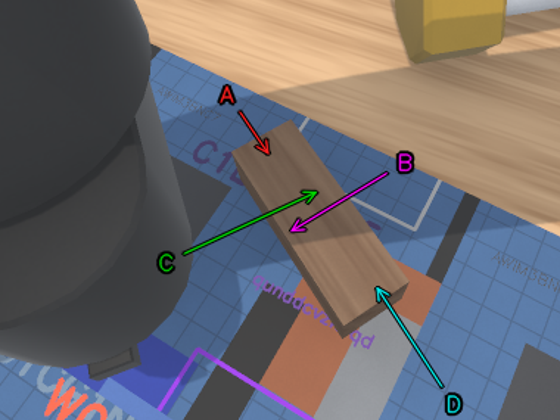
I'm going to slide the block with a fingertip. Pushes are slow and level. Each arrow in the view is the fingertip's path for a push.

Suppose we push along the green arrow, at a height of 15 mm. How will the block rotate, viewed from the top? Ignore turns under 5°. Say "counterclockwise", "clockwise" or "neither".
clockwise
